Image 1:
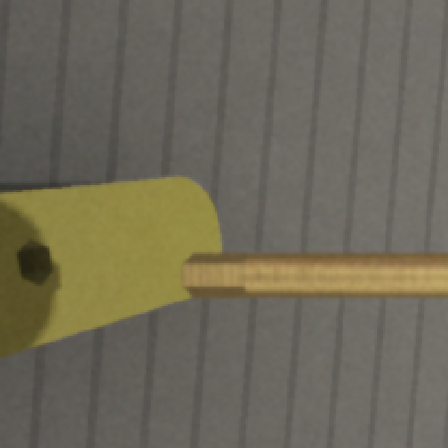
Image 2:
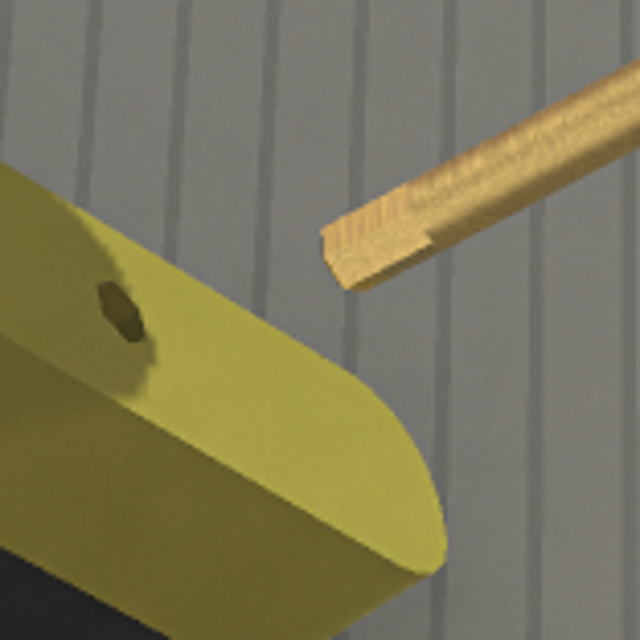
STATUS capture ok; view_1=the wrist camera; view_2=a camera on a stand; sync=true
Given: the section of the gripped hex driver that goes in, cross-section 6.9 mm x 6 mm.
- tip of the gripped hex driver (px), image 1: (190, 275)
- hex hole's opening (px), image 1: (35, 262)
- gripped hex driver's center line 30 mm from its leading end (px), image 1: (382, 275)
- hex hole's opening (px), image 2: (121, 311)
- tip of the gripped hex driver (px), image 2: (339, 262)
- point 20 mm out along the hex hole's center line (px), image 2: (292, 196)
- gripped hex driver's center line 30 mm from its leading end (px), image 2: (617, 114)
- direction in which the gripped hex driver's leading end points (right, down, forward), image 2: [-0.83, 0.45, 0.34]
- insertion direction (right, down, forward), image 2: [-0.79, 0.53, 0.31]
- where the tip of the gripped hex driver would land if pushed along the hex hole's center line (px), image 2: (170, 374)
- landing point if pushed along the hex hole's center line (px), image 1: (69, 285)

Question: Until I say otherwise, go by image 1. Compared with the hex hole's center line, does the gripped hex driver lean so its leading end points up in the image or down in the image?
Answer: up

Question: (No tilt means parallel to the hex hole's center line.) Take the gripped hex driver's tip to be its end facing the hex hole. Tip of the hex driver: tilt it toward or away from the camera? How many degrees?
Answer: Away, 3°

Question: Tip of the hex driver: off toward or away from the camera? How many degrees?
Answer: Toward, 3°

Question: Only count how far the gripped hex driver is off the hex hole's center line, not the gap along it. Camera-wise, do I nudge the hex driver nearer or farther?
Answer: nearer

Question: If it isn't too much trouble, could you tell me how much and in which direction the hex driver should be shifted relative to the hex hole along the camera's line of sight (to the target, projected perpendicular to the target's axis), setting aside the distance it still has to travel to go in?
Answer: 6.1 mm toward the camera

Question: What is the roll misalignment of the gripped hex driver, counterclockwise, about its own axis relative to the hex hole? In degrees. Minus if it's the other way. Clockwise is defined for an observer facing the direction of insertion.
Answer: -9

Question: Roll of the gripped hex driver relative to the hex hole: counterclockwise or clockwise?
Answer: clockwise
